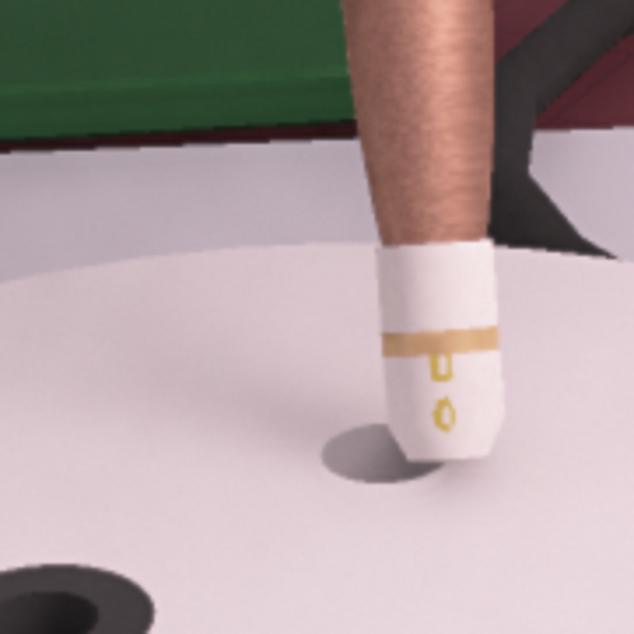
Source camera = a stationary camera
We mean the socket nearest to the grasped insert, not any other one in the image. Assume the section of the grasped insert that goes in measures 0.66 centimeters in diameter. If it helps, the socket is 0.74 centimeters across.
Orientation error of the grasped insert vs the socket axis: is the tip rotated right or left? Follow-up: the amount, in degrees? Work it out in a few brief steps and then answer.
Tip at [448, 457]
20 mm back along its center line: [424, 102]
If it were straight, that would be at [437, 129]
The difference has a component of 11.4 px left
At about 18.21 px/mm, that's 11.4 / 18.21 = 0.6 mm
Its top leans asin(0.6 / 20) = 2° that way, so its tip points right
Answer: right, 2°
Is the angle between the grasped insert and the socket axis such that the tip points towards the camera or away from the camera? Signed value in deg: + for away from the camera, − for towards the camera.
-25
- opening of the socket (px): [385, 453]
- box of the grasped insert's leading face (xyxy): [408, 453, 487, 460]
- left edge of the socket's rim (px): [320, 455]
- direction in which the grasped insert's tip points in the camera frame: [0.06, 1.00, 0.04]
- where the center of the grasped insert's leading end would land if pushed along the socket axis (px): [448, 473]
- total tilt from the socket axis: 25°
